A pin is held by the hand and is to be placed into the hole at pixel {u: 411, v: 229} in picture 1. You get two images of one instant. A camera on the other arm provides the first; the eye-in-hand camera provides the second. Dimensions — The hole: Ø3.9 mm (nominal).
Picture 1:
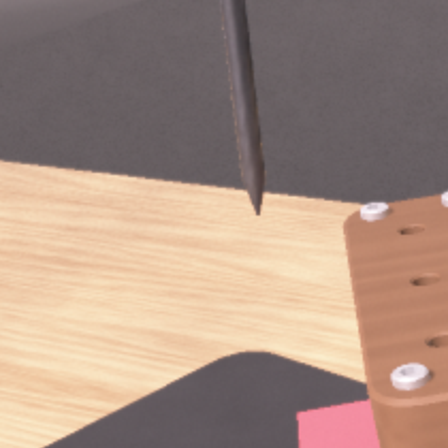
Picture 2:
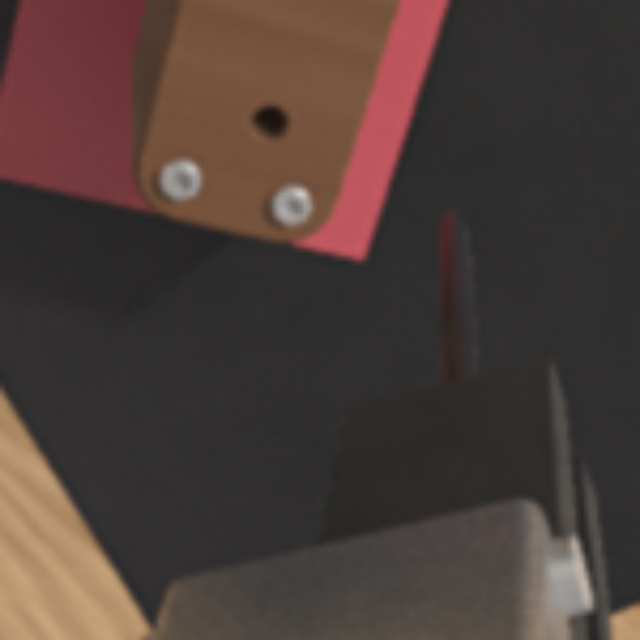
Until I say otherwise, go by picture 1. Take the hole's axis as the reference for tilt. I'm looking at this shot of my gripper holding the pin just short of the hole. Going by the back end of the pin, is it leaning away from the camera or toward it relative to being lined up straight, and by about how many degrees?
Away from the camera, 8.8°
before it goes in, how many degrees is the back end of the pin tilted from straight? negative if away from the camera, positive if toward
-8.8°
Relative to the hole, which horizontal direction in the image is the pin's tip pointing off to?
Left
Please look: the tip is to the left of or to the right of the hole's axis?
left
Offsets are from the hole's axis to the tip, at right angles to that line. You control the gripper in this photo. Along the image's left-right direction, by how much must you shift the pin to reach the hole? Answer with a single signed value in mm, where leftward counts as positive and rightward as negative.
-22.6 mm
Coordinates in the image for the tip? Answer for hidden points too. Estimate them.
x=258, y=215
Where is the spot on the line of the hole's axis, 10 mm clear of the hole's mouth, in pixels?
x=400, y=165
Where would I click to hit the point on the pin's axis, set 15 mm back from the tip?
x=246, y=112
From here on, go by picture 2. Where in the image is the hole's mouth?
x=269, y=123
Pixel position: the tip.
x=452, y=211
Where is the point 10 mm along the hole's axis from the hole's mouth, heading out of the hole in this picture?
x=276, y=153
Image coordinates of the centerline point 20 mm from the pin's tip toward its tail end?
x=456, y=301
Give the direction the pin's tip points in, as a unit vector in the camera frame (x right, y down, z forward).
[-0.04, -0.53, 0.85]
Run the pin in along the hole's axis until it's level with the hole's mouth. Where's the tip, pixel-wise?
x=444, y=196
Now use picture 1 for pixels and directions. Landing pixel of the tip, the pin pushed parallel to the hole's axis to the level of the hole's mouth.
x=265, y=245
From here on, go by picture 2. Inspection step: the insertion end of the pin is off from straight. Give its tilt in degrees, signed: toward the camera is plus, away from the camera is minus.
3.4°
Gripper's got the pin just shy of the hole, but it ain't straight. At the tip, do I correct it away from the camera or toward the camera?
Away
